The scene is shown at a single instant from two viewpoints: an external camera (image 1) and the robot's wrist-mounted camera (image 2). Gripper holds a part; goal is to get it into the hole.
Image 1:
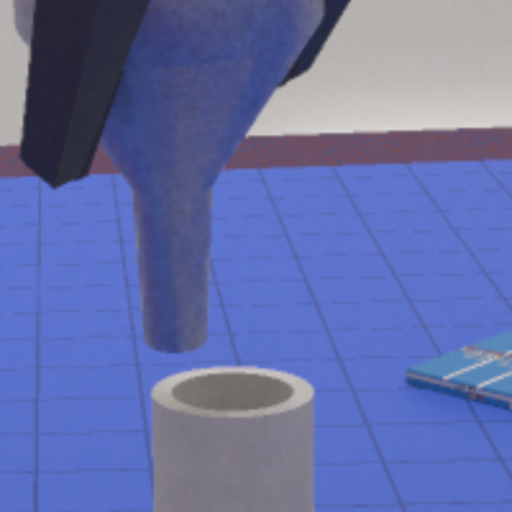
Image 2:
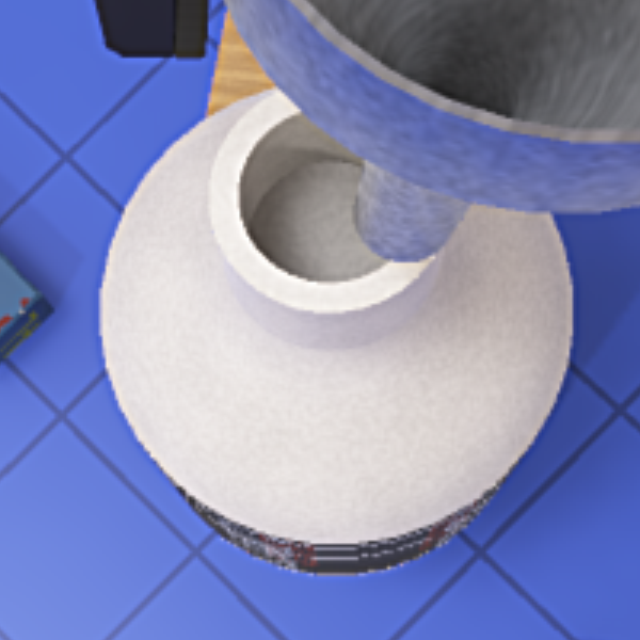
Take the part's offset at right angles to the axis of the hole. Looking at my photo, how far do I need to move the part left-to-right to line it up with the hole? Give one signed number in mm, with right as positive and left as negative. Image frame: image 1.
+8.5 mm
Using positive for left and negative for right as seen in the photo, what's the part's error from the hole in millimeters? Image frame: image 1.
+8.5 mm
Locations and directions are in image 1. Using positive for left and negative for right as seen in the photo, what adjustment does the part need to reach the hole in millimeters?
-8.5 mm
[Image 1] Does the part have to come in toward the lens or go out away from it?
out
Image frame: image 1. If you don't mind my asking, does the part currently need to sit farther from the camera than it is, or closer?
farther
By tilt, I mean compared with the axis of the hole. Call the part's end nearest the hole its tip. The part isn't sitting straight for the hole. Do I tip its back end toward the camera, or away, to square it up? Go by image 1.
Away
